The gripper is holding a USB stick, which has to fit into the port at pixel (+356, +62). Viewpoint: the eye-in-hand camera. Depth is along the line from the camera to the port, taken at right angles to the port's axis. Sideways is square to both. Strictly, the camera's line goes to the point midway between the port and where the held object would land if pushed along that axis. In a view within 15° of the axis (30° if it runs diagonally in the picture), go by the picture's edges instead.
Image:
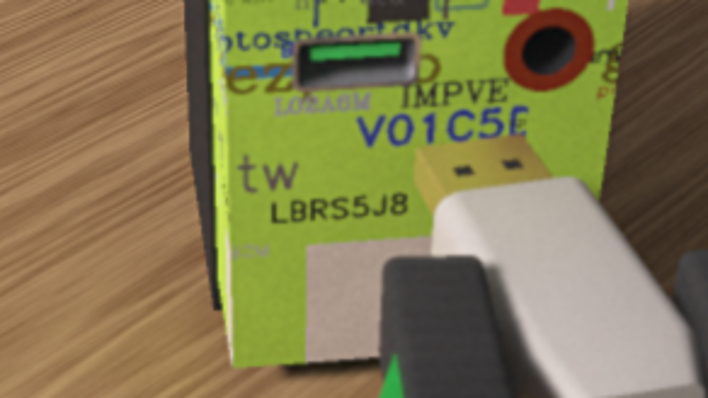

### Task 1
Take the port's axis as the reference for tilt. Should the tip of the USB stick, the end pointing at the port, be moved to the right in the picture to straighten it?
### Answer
Yes
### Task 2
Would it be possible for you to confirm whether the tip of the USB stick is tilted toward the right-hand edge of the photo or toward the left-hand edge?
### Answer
It is tilted toward the left-hand edge.
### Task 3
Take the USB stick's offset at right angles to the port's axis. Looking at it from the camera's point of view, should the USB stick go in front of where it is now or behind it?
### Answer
front
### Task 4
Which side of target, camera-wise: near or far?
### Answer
Far.
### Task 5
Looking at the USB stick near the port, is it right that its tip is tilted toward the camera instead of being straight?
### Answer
Yes
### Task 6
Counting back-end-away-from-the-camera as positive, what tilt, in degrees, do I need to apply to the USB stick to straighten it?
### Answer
-3 degrees
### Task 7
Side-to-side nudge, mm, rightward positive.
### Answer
-7 mm
